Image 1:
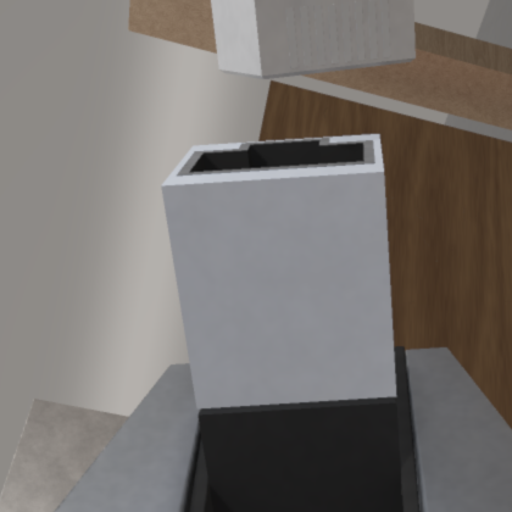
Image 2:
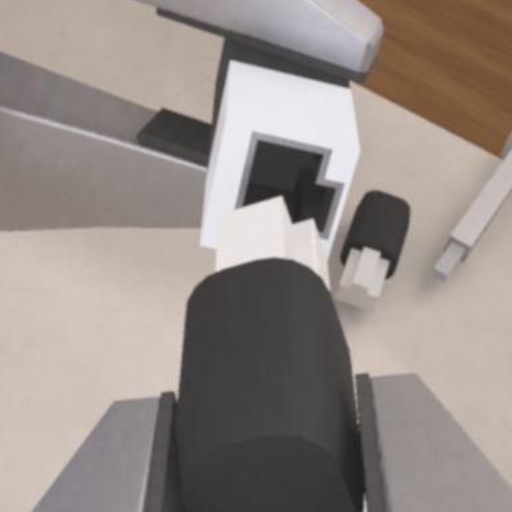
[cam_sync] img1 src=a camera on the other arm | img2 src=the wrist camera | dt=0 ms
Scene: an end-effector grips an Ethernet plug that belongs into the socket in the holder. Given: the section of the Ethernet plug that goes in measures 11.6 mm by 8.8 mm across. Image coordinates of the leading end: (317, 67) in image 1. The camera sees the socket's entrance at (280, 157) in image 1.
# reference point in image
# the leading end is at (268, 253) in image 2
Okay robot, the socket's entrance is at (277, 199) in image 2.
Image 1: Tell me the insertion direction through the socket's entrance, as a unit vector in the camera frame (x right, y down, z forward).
[0.06, 0.89, 0.46]
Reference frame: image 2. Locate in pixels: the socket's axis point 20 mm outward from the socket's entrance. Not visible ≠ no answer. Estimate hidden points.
(279, 302)
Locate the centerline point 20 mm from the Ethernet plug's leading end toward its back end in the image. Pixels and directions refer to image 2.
(270, 369)
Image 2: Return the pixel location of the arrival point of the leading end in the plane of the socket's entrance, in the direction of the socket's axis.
(268, 225)
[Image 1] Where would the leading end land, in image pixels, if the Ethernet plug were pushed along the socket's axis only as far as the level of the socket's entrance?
(325, 155)
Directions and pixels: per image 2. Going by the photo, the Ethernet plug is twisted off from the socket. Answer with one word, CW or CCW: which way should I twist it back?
CW
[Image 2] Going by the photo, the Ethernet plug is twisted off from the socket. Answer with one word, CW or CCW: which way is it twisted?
CCW
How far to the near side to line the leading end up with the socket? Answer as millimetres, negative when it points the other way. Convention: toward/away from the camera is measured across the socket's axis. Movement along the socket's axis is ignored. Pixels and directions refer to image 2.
3
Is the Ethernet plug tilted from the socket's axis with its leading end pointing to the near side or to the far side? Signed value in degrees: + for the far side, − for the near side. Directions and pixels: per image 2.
-1
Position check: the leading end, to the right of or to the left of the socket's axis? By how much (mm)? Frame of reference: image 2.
1 mm left
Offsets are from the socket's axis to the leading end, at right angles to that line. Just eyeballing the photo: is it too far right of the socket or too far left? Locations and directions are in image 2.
It's too far left.
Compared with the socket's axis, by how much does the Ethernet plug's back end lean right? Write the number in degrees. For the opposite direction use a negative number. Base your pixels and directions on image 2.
0
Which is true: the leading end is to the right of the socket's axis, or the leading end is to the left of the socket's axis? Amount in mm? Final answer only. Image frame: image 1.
3 mm right
